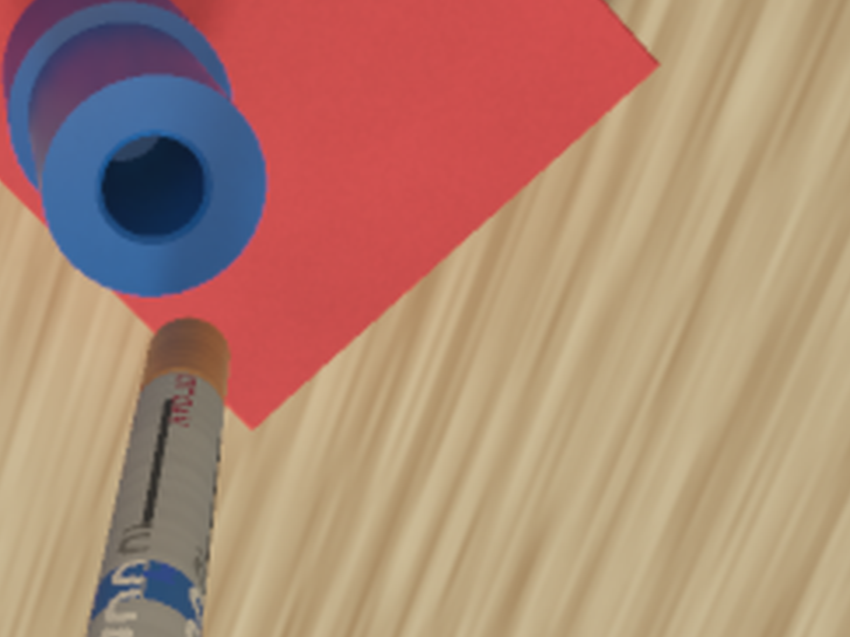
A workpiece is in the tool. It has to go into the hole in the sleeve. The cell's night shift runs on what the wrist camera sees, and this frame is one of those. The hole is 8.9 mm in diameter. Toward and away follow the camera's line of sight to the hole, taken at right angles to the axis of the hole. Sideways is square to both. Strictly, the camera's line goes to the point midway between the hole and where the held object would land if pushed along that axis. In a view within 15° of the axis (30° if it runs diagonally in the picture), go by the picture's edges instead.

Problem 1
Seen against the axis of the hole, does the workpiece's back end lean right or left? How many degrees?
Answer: left, 10.8°
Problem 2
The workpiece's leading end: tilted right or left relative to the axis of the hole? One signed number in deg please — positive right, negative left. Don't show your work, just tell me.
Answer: +10.8
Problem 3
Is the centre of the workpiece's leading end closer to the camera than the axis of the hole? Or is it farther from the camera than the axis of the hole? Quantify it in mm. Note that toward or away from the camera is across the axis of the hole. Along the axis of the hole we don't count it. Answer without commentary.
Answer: farther, 13.8 mm
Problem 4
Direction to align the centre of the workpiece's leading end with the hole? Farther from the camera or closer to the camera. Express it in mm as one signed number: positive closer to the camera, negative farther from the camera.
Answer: +13.8
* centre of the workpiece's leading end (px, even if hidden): (189, 351)
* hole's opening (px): (154, 188)
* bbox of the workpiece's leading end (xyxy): [160, 324, 218, 378]
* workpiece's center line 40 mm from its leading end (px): (153, 573)
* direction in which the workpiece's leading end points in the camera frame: [0.17, -0.38, 0.91]
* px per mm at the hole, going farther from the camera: 11.4
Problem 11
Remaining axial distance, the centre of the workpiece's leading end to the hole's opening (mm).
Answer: Hard to tell from nearly end-on: probably 0 to 13 mm. A side view would settle it.
